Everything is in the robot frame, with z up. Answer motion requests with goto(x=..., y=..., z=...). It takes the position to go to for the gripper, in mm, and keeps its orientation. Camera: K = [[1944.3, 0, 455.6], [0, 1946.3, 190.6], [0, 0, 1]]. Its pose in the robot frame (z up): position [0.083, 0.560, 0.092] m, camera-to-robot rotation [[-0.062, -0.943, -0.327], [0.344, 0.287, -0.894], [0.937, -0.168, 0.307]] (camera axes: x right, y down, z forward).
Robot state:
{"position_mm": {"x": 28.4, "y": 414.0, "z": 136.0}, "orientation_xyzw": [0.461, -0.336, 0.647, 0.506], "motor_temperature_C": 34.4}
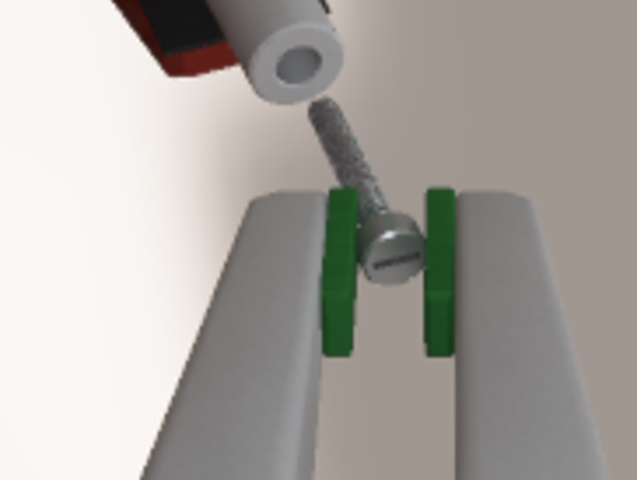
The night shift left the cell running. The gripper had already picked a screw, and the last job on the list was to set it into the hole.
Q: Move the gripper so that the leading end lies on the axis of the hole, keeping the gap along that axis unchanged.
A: goto(x=28.4, y=414.0, z=136.0)
